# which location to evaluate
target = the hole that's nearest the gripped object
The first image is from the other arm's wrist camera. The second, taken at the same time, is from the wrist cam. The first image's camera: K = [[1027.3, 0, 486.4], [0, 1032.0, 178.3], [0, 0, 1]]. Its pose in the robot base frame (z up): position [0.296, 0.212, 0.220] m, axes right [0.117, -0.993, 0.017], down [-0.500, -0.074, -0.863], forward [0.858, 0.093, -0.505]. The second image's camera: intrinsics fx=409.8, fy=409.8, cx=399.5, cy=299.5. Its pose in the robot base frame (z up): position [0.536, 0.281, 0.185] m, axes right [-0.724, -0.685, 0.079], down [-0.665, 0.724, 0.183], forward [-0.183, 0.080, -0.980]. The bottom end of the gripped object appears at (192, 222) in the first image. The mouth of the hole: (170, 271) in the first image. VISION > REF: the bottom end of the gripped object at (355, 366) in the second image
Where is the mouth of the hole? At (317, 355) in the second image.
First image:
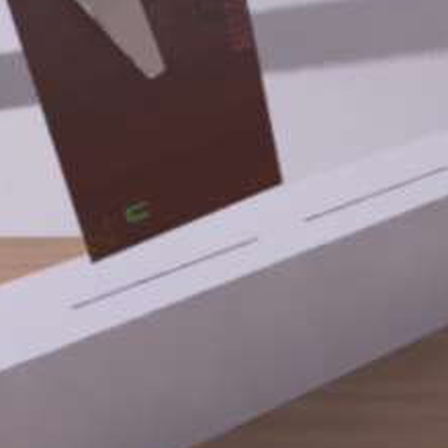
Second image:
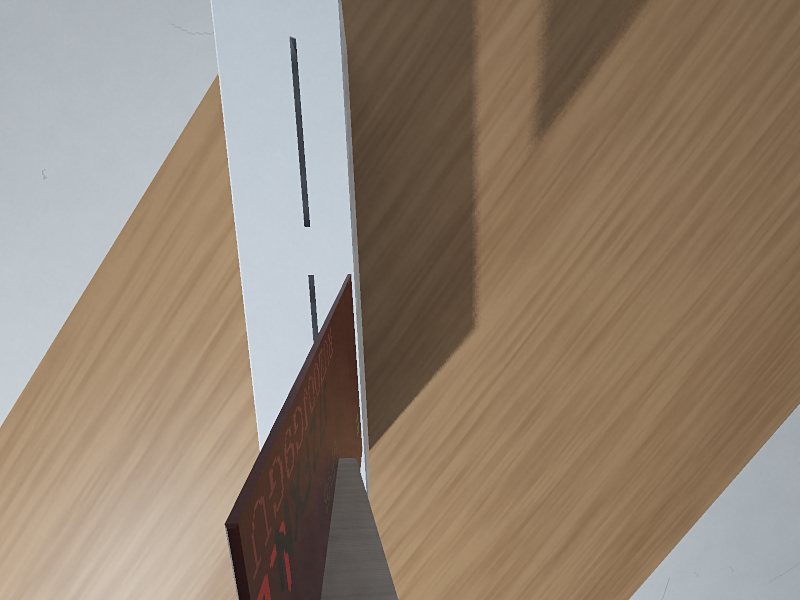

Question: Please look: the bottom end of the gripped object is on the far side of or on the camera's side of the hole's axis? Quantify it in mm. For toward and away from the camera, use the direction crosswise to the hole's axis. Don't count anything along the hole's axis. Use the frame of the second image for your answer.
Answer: Camera's side, 7 mm

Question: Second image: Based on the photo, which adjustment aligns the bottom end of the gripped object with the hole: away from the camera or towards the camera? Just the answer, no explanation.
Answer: Away

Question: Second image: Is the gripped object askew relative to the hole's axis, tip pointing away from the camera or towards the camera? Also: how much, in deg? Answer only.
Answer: Towards, 5°

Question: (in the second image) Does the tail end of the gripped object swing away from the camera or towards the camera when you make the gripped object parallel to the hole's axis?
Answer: Towards

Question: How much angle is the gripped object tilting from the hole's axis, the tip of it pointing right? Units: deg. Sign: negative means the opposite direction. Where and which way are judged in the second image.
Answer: +2

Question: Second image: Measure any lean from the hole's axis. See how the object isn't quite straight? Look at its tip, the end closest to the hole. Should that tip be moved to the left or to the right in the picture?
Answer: Left

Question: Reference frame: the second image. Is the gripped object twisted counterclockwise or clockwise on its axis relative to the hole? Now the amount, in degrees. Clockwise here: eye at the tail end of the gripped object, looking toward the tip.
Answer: 0°

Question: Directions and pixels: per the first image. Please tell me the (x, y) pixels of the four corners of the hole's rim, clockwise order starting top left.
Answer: (72, 306), (255, 237), (258, 240), (74, 309)

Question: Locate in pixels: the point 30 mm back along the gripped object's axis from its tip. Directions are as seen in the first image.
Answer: (165, 119)

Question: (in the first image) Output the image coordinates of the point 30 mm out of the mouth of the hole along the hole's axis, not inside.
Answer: (154, 178)

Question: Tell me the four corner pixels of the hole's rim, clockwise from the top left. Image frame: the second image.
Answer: (308, 276), (314, 276), (325, 429), (320, 429)

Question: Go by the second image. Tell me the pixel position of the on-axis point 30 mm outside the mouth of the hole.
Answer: (303, 391)

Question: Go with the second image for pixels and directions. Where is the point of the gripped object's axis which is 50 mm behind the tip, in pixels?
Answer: (332, 489)

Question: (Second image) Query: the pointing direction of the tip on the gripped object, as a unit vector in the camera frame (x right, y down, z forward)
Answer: [-0.03, -0.25, 0.97]

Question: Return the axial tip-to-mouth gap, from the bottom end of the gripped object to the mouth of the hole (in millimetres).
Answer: 22 mm

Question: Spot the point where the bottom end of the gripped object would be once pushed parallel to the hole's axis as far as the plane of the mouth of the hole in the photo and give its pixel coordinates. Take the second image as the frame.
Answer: (357, 344)

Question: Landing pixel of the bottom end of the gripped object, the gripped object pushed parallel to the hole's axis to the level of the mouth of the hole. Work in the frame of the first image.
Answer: (202, 290)

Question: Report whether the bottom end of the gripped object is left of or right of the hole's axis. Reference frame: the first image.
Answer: Right

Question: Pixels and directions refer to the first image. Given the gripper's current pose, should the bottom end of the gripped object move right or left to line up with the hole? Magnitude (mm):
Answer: Left, 8 mm

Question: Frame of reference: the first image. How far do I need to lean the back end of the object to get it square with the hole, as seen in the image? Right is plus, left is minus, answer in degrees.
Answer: 5°
